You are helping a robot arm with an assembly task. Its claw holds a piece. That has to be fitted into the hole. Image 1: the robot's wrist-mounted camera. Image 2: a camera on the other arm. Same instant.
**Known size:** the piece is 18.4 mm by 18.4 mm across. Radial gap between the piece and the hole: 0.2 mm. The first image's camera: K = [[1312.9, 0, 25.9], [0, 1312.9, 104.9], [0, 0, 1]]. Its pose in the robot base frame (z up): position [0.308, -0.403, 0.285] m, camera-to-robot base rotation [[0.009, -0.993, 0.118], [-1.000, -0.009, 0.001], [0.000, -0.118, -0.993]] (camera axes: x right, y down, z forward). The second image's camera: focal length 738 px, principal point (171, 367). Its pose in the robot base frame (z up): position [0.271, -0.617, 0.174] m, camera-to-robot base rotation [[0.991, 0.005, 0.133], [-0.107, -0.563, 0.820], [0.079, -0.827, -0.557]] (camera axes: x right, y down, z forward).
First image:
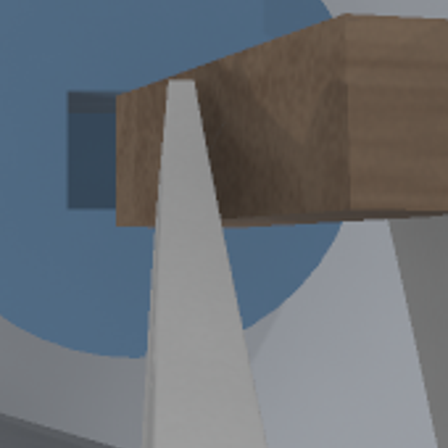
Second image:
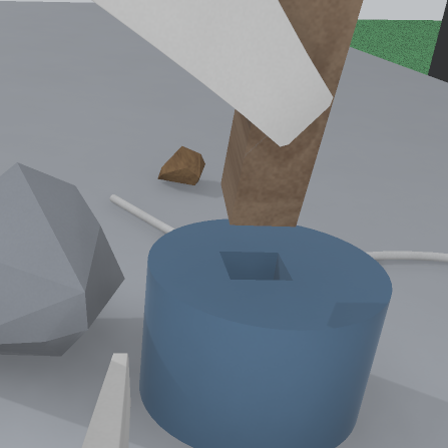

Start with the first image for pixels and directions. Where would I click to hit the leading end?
(177, 162)
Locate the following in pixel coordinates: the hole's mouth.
(126, 149)
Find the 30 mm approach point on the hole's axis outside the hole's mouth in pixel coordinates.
(142, 131)
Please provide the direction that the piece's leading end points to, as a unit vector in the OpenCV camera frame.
[-0.27, 0.11, 0.96]
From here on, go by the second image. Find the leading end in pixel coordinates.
(257, 204)
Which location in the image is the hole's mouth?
(255, 265)
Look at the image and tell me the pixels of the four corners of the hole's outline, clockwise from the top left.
(219, 251), (277, 252), (292, 280), (230, 279)
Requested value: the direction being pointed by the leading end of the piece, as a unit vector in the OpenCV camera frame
[-0.11, 0.65, 0.76]
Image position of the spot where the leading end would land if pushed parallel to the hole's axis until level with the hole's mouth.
(247, 273)
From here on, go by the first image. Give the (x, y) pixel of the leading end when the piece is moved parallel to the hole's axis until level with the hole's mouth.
(161, 172)
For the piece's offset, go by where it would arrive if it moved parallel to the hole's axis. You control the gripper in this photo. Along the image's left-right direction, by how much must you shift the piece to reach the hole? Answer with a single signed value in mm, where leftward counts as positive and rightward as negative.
+5.6 mm
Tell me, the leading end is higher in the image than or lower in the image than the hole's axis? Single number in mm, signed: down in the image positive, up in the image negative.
+3.7
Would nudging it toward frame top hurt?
No
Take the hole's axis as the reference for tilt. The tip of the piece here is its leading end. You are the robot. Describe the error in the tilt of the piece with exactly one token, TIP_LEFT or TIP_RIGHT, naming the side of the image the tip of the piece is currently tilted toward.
TIP_LEFT
